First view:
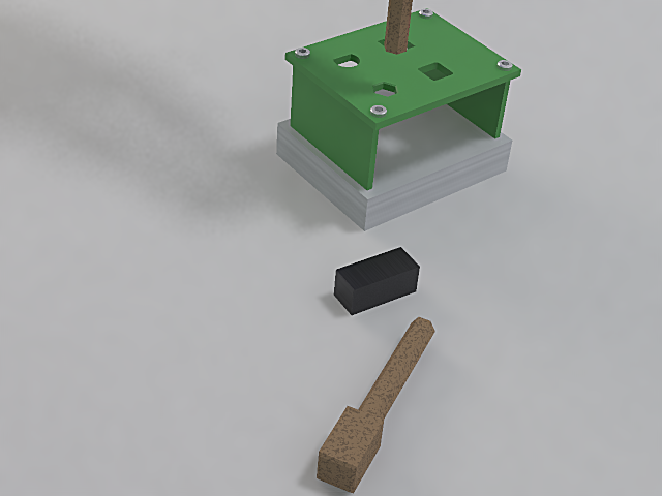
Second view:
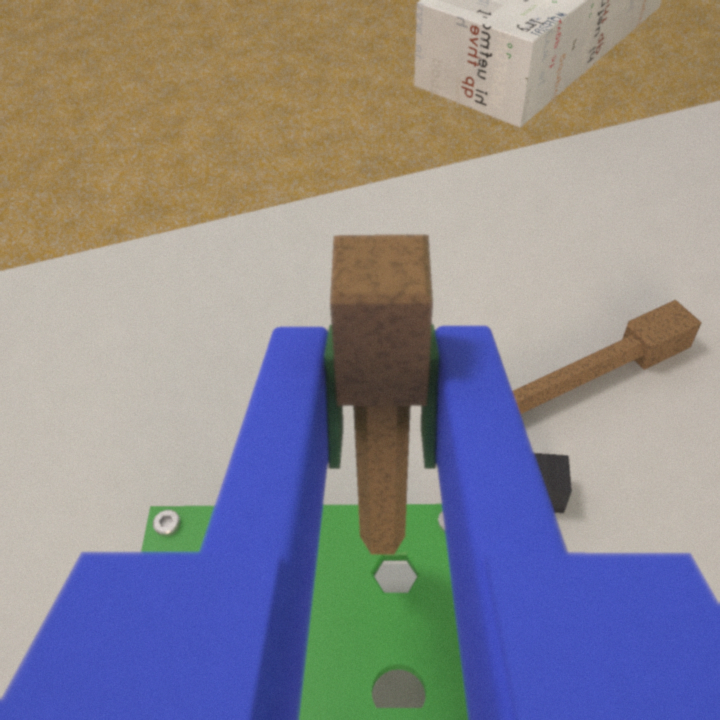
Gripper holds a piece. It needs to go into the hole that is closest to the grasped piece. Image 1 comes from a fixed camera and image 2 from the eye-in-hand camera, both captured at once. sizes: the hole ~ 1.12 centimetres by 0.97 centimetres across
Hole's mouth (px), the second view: (395, 572)
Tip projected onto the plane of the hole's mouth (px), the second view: (382, 573)

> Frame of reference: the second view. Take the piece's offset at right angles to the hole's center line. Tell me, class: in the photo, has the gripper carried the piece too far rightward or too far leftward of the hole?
It has carried it too far leftward.

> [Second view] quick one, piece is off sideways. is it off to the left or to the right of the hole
to the left

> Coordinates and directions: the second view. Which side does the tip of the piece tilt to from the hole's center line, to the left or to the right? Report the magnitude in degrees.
0.0°
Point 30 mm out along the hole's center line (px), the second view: (397, 511)
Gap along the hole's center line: 19.0 mm
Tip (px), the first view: (395, 48)
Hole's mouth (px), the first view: (385, 88)
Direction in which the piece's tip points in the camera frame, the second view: [0.02, 0.65, 0.76]
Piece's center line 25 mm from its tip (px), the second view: (382, 477)

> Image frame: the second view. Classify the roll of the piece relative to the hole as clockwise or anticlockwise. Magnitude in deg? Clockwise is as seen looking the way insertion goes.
0.5° clockwise

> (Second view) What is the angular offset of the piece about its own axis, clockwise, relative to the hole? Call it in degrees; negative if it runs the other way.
0.5
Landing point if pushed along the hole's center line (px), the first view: (390, 86)
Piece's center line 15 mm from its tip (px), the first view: (398, 16)
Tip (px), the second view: (382, 536)

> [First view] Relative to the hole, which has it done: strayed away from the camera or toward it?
away

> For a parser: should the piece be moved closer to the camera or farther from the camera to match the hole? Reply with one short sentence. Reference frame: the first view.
It should be moved closer to the camera.
